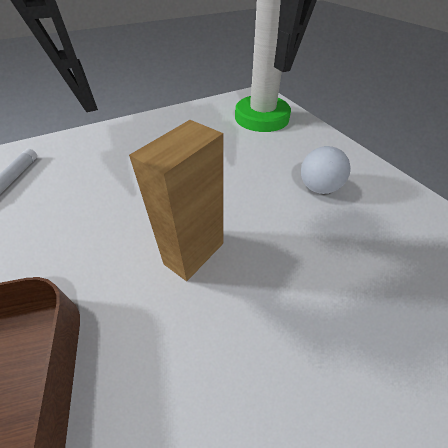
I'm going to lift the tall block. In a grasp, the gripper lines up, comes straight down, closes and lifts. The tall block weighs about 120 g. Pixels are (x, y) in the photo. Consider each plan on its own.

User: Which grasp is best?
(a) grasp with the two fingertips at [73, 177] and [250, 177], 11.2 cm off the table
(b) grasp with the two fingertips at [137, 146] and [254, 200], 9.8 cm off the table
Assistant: (b)

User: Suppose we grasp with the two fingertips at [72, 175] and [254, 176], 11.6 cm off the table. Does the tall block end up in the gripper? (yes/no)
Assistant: no

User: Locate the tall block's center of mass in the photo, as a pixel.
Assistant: [188, 210]

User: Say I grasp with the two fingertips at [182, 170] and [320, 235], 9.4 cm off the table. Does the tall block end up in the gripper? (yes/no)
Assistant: no

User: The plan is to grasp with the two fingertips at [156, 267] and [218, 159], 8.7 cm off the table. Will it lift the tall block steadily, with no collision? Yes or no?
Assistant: No

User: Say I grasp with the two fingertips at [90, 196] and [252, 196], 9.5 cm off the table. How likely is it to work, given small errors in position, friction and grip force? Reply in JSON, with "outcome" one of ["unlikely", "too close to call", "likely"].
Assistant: {"outcome": "too close to call"}

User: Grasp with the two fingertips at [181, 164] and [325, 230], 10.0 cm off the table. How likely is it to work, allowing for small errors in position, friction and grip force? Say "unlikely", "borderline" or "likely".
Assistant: unlikely

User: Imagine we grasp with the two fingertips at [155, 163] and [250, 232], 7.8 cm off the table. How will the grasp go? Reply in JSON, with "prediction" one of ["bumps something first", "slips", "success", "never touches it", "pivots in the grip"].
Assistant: {"prediction": "success"}

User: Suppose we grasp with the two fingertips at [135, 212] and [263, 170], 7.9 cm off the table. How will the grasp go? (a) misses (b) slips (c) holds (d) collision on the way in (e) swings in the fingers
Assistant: c

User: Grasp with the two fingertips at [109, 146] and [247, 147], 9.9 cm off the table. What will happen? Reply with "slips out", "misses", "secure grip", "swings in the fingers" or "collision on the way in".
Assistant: slips out
